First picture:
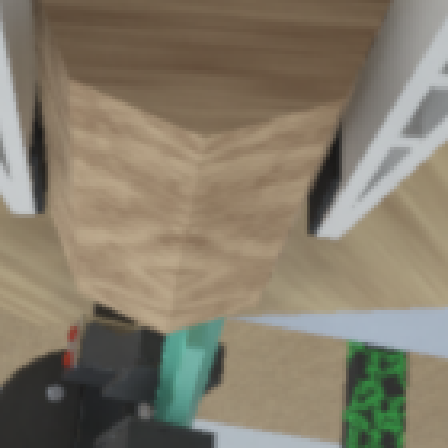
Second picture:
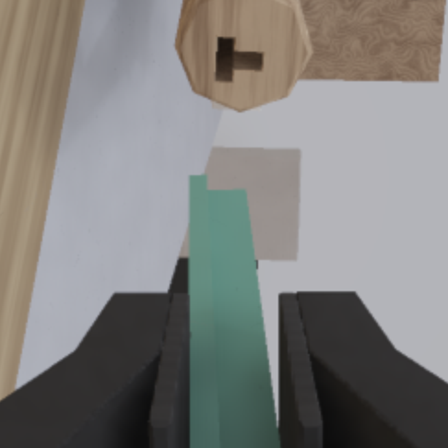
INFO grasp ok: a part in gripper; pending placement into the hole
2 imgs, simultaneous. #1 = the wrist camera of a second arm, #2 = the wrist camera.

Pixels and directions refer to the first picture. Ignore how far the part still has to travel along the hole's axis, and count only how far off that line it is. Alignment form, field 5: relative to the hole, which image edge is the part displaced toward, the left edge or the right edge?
Right edge

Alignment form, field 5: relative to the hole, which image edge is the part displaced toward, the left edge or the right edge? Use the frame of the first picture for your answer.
Right edge

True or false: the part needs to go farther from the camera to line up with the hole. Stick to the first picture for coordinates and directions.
False

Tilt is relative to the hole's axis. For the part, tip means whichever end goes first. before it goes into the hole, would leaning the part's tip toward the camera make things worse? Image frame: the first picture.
no

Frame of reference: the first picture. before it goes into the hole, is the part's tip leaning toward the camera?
no
